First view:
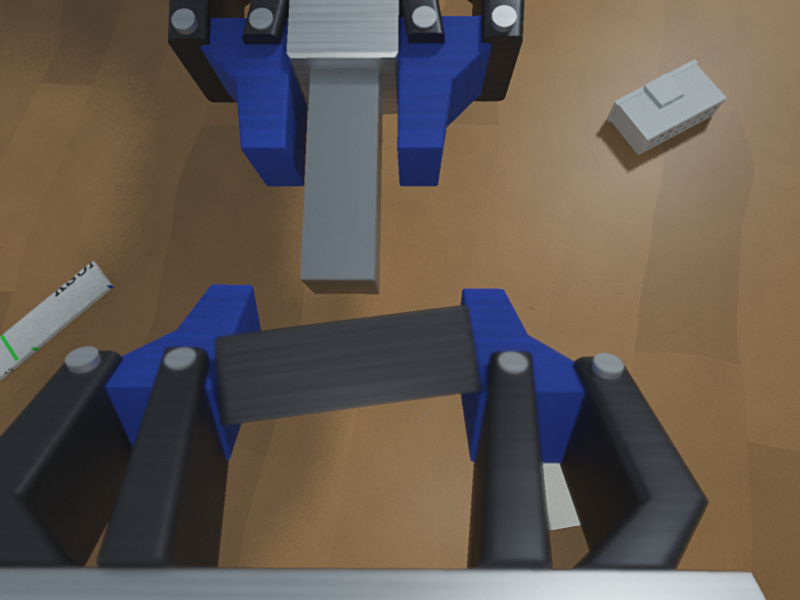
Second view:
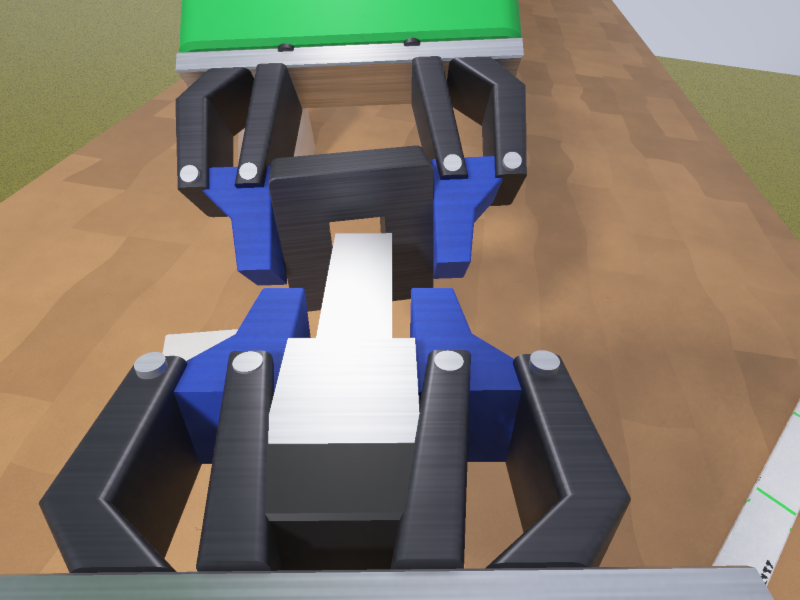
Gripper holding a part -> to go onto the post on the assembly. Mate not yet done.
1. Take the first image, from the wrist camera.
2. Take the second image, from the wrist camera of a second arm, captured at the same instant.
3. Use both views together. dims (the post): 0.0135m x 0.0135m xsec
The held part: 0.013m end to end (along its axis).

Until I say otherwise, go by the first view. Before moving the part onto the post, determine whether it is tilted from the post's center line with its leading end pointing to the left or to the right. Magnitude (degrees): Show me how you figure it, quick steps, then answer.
Leading end at (351, 334)
10 mm back along its center line: (357, 386)
If it were straight, that would be at (350, 387)
The difference has a component of 7.5 px to the right
At about 5.28 px/mm, that's 7.5 / 5.28 = 1.4 mm
Its rear end leans asin(1.4 / 10) = 8° that way, so its leading end points to the left
Answer: 8° left
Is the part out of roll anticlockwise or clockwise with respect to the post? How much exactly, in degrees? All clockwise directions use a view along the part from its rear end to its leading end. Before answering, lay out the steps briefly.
Across its leading end, its midline runs from (246, 348) to (454, 321)
Matched to the post, that would run from (248, 348) to (454, 320)
So it's rolled about 3° clockwise
Answer: 3° clockwise
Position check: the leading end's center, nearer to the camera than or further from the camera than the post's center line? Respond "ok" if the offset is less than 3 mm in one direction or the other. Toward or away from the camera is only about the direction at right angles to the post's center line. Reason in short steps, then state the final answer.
The first view: leading end at (351, 334), post at (342, 287)
The second view: leading end at (359, 244), post at (364, 257)
Let g be the gap along the axis, d the offset away from the first view's camera, and s the offset to the right in the first view
s ≈ 2.1 mm
In the first view it looks 9.1 mm out along the axis: 0.98 g + 0.21 d = 9.1
In the second view it looks 3.4 mm out along the axis: 0.52 g - 0.83 d - 0.2 s = 3.4
Solving: g = 9.1 mm, d = 1.1 mm
Answer: ok
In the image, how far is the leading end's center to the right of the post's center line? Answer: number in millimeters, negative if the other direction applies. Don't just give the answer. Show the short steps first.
Leading end at (351, 334), post at (342, 287)
Gap along the axis ≈ 9.1 mm
Pushed straight on, it lands at (352, 288)
Its miss has a component of 10.6 px to the right
Scale that way ≈ 5.14 px/mm
Offset = 10.6 / 5.14 = 2.1 mm
Answer: 2.1
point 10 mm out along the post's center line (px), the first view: (340, 338)
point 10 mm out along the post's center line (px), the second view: (366, 237)
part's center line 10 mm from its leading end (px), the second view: (355, 226)
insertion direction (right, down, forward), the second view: [0.01, 0.59, -0.81]
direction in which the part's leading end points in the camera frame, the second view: [0.16, 0.58, -0.80]
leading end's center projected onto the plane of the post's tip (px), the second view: (357, 262)
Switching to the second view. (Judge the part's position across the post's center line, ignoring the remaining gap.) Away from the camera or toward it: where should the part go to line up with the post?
Toward it
